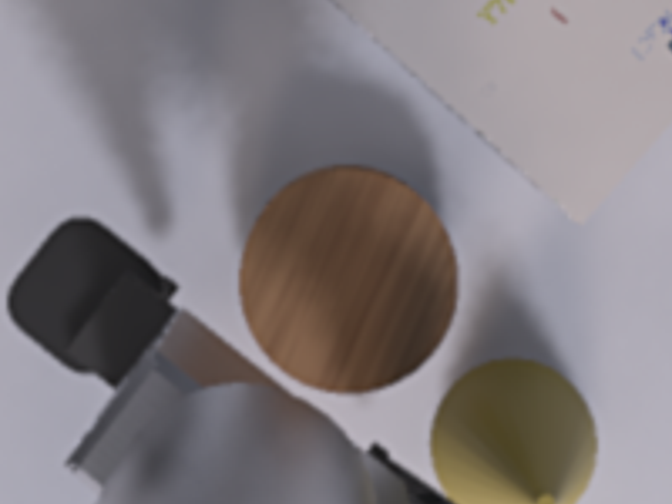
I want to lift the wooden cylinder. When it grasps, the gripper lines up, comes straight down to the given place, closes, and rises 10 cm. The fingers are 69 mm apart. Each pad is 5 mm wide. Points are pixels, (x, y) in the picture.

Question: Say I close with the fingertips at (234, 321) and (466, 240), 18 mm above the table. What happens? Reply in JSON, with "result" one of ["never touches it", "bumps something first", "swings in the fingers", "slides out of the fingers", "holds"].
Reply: {"result": "holds"}
